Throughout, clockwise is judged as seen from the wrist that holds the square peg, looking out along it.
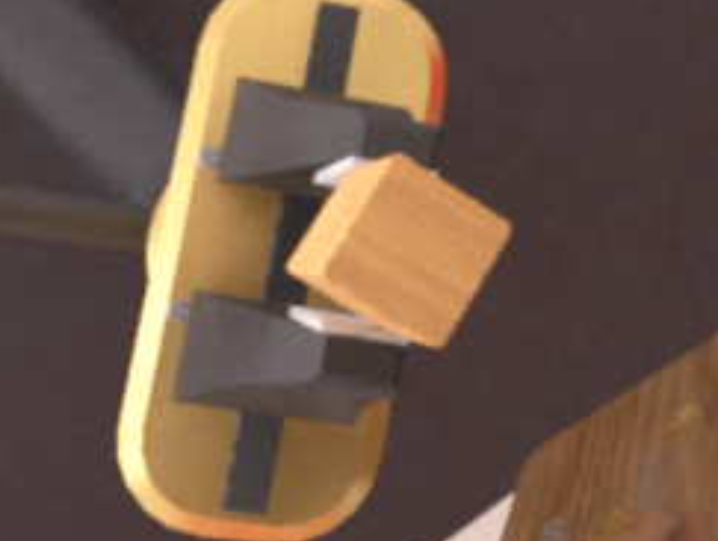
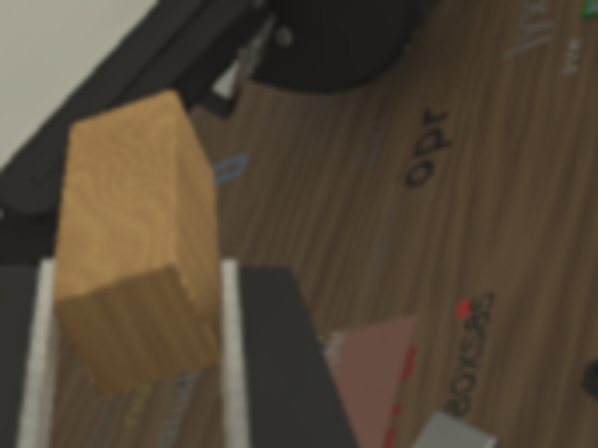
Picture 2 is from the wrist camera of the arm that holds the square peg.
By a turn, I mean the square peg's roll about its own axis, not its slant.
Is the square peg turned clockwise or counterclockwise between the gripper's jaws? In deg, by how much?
counterclockwise, 22°
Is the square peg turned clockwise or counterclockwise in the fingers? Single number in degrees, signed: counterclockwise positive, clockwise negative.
22
